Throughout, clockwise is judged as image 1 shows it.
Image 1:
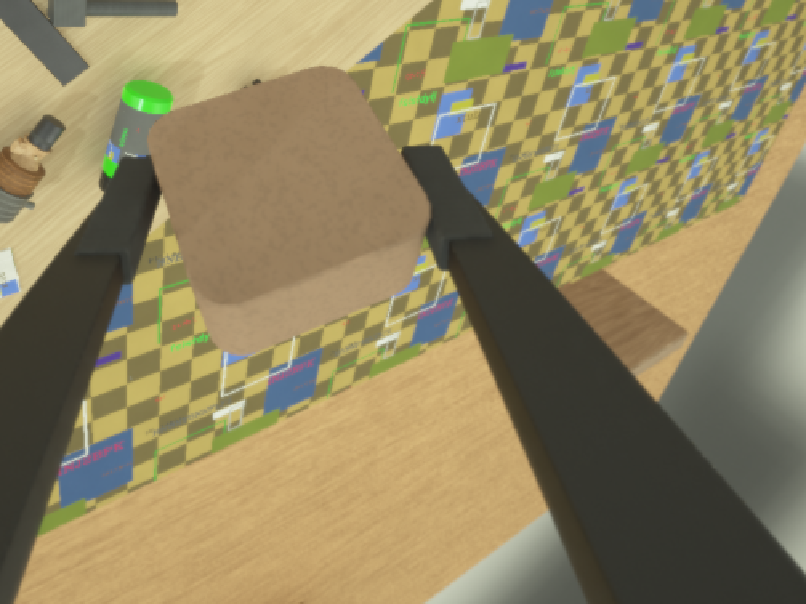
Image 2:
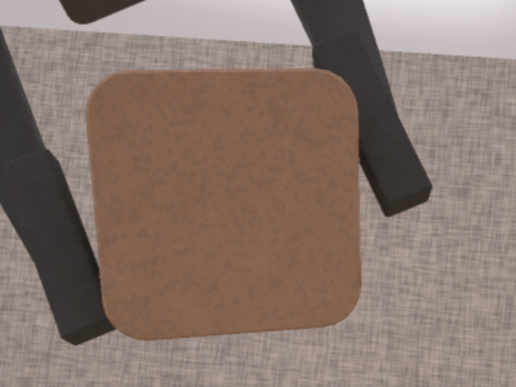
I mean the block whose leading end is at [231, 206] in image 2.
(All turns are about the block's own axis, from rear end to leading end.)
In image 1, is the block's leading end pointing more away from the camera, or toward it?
Away
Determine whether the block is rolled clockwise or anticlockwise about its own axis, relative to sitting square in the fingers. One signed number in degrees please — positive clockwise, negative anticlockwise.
-19
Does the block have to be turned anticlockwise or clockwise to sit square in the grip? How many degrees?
Clockwise, 19°
